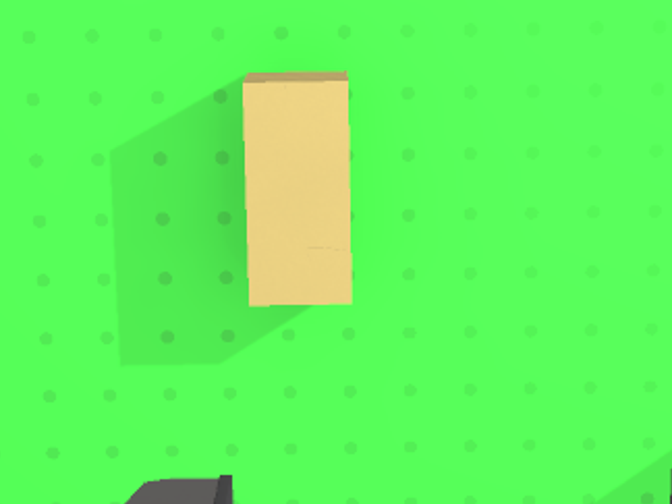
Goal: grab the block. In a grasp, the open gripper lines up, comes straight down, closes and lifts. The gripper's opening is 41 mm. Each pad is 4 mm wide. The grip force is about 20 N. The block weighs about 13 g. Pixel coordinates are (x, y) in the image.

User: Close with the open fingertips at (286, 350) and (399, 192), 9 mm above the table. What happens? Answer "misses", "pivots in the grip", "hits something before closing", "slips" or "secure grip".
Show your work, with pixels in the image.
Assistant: Way in: clear.
The fingers overlap it by 6 mm from their tips.
They meet a corner or a slope.
That's too steep for friction to hold.
Answer: slips
